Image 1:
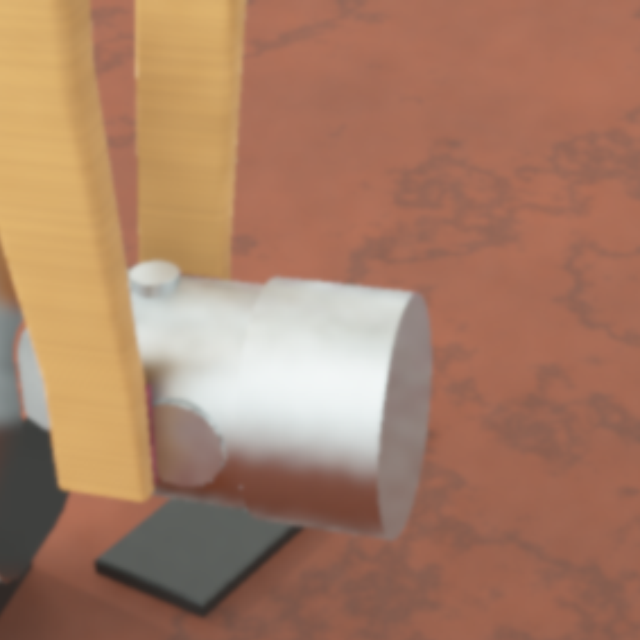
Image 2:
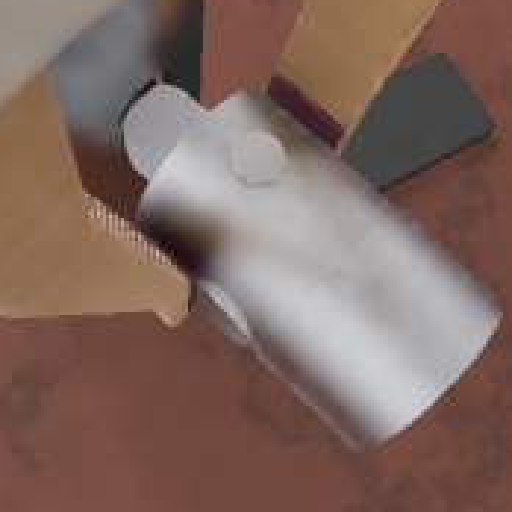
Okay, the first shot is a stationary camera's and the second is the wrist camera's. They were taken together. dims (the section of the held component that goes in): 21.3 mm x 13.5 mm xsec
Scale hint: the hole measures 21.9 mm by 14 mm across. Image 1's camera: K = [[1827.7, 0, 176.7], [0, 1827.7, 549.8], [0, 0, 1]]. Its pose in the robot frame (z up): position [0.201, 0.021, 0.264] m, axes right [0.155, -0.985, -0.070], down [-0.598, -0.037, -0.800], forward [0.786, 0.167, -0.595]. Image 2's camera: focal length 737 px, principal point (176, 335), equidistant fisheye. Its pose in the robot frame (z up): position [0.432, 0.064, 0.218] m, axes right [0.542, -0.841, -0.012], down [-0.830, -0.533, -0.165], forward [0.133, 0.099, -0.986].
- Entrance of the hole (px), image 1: (33, 368)
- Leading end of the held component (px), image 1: (34, 368)
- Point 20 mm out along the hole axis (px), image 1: (133, 381)
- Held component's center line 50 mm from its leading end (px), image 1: (293, 403)
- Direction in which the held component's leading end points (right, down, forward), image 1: [-0.93, -0.15, 0.32]
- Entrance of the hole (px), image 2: (147, 112)
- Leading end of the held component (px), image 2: (145, 119)
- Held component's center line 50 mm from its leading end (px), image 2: (345, 300)
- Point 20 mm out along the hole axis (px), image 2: (225, 179)
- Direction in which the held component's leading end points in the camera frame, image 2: [-0.71, -0.69, 0.13]
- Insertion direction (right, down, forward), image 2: [-0.73, -0.68, 0.12]
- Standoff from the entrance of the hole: 1.1 mm
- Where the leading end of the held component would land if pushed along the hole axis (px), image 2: (141, 115)
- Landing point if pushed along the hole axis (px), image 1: (28, 368)
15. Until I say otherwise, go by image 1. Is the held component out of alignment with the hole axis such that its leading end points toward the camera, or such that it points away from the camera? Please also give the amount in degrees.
Away, 0.9°
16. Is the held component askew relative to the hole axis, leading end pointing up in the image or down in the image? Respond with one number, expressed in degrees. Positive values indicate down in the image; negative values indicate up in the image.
-0.4
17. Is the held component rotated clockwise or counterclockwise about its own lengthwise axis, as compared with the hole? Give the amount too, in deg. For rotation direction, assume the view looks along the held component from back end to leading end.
Clockwise, 1.1°
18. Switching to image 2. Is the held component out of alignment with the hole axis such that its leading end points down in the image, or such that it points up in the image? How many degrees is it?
Up, 0.9°
